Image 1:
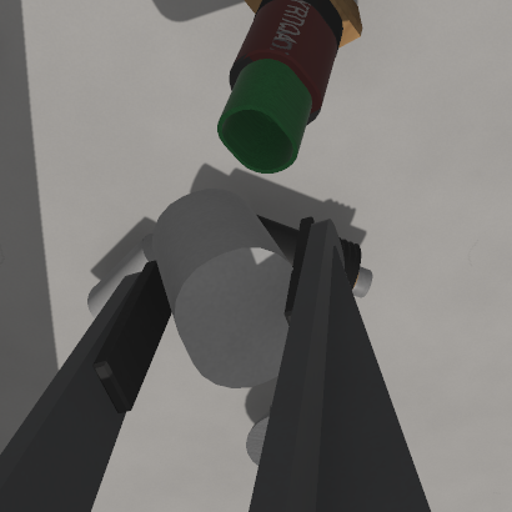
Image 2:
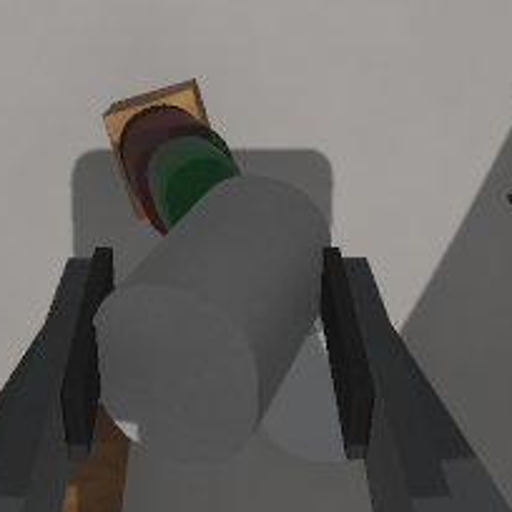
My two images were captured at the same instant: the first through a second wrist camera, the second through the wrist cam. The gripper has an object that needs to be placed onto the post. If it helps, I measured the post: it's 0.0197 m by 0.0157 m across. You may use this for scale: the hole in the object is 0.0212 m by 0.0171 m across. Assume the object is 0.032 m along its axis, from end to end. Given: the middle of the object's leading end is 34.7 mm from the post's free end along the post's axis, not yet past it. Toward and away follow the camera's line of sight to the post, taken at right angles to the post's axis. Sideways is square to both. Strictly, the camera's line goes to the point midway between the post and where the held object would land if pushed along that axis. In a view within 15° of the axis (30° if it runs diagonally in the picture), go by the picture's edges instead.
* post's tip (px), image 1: [257, 140]
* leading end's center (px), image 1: [211, 248]
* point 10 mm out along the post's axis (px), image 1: [247, 167]
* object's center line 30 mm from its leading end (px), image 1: [243, 313]
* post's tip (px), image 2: [207, 205]
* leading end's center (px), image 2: [262, 254]
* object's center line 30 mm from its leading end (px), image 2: [179, 369]
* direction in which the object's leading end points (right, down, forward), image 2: [0.37, -0.34, 0.86]
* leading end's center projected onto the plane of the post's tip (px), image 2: [216, 204]
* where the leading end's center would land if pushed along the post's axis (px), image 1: [251, 142]
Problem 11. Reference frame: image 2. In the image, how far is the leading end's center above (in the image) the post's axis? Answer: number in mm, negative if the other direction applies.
0.2
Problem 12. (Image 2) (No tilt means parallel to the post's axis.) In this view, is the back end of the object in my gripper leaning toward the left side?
Yes
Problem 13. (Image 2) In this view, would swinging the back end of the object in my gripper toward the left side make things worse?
Yes
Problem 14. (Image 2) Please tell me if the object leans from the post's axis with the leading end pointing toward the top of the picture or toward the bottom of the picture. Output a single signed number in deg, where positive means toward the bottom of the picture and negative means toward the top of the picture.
-12.3
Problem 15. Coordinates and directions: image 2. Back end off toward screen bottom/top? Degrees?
Toward screen bottom, 12.3°
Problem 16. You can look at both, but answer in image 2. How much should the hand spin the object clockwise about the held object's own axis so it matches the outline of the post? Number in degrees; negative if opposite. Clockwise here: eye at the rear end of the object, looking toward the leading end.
-18.3
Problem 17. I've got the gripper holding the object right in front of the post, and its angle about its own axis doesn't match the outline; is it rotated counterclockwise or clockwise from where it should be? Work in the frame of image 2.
It's rotated 18.3° clockwise from where it should be.
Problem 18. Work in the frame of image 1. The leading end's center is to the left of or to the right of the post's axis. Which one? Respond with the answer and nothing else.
left
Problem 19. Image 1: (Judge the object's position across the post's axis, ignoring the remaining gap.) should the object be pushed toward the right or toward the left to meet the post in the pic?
toward the right
